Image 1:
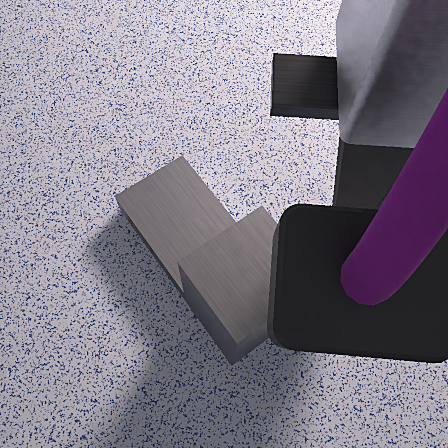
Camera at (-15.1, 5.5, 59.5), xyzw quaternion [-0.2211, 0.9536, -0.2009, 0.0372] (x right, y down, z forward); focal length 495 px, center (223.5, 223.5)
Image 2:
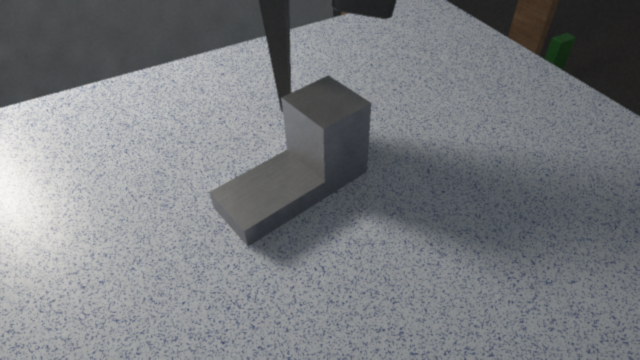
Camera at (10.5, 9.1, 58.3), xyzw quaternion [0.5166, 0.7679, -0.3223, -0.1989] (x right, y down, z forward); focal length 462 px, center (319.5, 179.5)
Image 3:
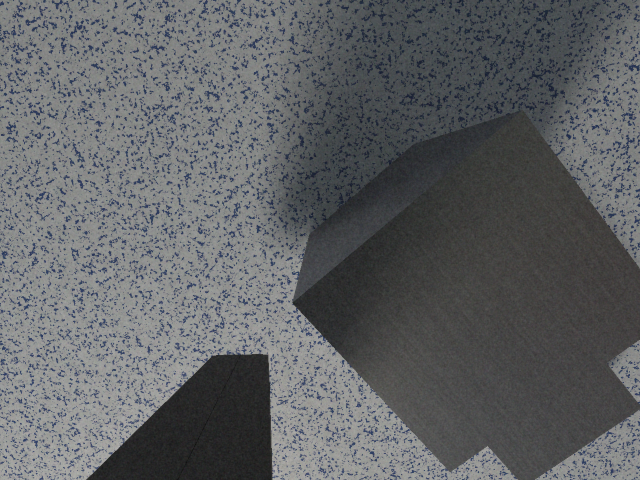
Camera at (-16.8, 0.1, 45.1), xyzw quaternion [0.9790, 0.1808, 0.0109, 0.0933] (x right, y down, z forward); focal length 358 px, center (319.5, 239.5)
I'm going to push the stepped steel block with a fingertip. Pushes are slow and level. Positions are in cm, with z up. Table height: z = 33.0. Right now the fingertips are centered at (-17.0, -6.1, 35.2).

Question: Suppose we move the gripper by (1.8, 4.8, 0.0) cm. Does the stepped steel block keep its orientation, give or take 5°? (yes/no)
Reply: no
